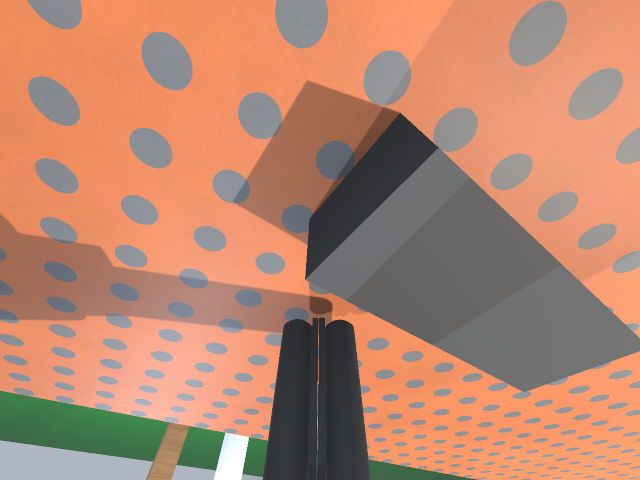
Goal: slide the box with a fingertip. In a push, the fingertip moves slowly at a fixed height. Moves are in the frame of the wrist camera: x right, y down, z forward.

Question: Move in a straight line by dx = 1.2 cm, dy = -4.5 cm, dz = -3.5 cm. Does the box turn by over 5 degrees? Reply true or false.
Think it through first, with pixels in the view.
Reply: The push goes from [318, 335] to [363, 208].
In the view, it goes mostly up.
The center of mass is at [475, 281]. Projected to the push's height, it's at [467, 270].
The push's line passes left of the center of mass.
Pushing up, left of the center of mass, turns it clockwise.
Answer: true
